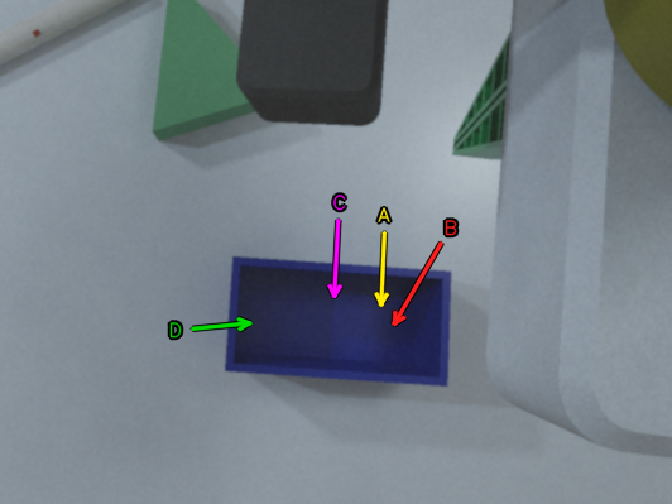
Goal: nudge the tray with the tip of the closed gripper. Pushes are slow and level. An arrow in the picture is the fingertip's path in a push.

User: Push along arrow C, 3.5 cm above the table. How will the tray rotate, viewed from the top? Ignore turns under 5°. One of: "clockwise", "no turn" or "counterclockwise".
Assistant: no turn
